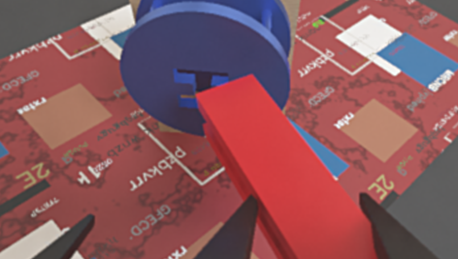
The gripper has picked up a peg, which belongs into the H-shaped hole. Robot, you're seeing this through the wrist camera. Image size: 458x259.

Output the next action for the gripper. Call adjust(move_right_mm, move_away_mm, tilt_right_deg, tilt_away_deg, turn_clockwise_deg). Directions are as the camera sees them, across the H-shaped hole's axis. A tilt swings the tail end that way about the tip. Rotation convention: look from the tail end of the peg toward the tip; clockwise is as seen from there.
adjust(-13.1, 16.6, -28, 12, 5)
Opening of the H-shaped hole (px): x=202, y=90
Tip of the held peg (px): x=228, y=107
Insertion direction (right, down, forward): [0.02, -0.81, 0.59]
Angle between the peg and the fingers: 41 deg
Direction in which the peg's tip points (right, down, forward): [-0.48, -0.67, 0.57]
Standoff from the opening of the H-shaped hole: 23.3 mm
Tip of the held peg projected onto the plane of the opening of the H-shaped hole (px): x=232, y=71
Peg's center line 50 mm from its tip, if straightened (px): x=215, y=203
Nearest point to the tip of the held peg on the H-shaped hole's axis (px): x=196, y=125
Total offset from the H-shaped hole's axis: 21.2 mm
